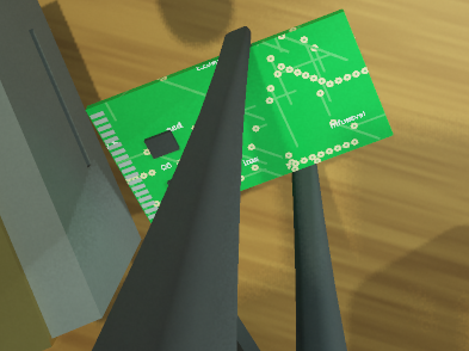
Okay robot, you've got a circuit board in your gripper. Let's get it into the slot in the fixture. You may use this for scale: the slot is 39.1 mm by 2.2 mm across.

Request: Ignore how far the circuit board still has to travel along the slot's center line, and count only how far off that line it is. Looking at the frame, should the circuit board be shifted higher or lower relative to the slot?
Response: Higher

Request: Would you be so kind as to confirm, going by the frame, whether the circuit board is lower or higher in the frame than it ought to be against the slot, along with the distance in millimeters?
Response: Lower, 22.2 mm

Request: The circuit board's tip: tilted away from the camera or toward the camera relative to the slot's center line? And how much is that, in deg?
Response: toward, 1 deg

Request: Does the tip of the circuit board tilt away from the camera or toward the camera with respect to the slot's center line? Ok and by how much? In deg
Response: toward, 1 deg

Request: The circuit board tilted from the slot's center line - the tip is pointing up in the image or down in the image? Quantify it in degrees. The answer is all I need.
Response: up, 3 deg

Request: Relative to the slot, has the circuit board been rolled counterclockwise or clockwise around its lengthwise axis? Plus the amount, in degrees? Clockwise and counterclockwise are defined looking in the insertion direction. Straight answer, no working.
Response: counterclockwise, 17 deg

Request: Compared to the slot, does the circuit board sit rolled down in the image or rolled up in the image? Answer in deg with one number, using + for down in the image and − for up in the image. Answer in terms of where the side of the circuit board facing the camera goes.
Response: +17
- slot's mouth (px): (60, 97)
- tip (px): (119, 166)
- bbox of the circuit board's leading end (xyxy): [84, 106, 151, 223]
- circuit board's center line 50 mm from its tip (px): (297, 100)
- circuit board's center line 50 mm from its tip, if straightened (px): (293, 91)
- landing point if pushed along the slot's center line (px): (93, 178)
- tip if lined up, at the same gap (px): (85, 85)
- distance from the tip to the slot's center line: 22.6 mm
